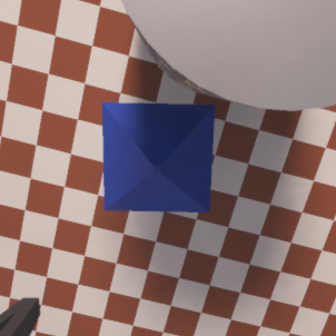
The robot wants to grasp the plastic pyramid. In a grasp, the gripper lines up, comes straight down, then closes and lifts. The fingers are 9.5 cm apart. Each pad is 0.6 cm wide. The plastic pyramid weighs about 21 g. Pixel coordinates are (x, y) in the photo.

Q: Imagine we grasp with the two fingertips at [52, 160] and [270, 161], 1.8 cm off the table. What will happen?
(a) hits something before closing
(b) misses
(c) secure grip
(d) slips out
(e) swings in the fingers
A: d
